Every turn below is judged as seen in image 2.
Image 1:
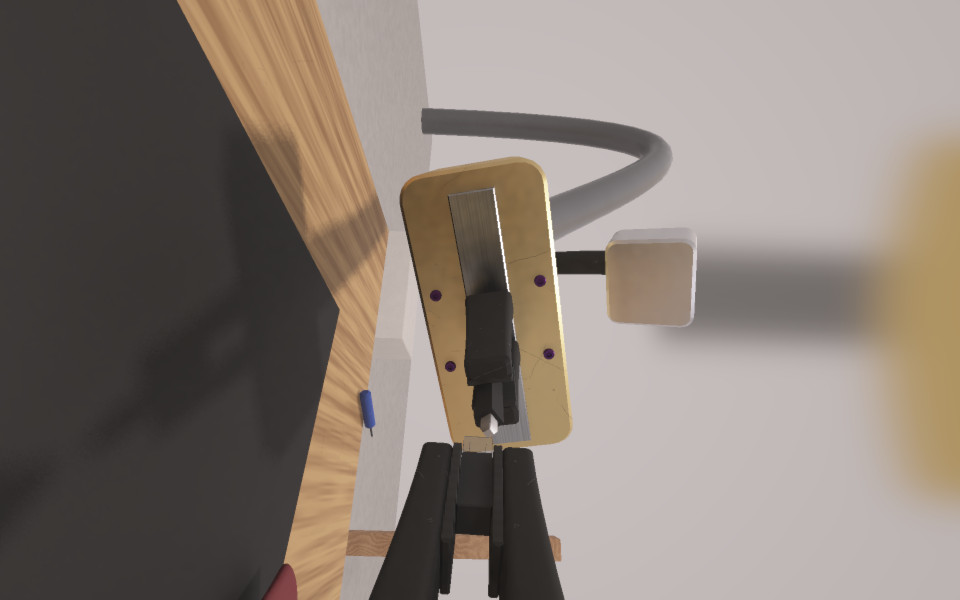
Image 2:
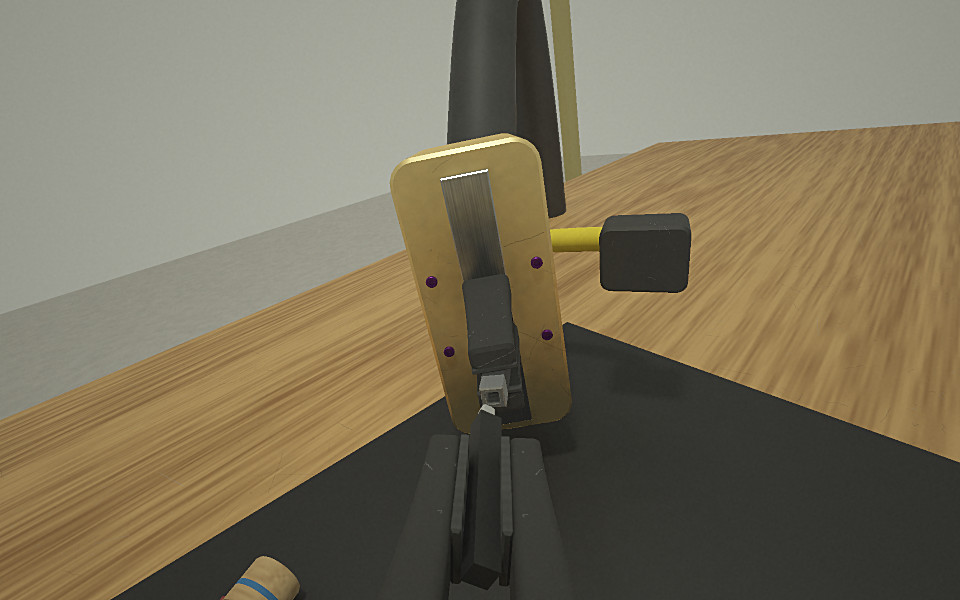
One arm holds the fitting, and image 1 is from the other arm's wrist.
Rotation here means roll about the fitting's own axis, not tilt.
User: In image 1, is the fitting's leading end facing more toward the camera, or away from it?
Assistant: Toward
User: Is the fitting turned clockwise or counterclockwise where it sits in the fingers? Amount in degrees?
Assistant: Clockwise, 26°
